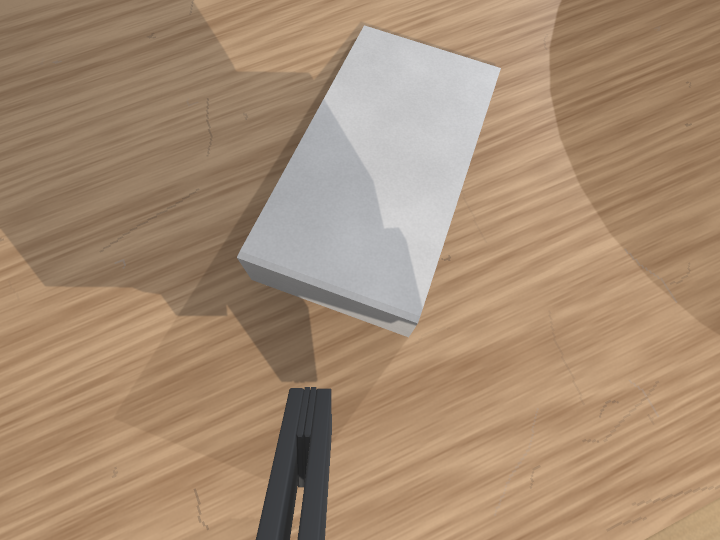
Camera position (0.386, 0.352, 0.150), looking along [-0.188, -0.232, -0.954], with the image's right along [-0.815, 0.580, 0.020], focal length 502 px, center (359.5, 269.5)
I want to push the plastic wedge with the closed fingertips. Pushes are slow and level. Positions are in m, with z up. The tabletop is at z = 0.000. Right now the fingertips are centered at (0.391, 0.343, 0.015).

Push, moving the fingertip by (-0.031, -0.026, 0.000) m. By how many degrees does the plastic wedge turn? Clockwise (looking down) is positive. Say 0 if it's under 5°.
0
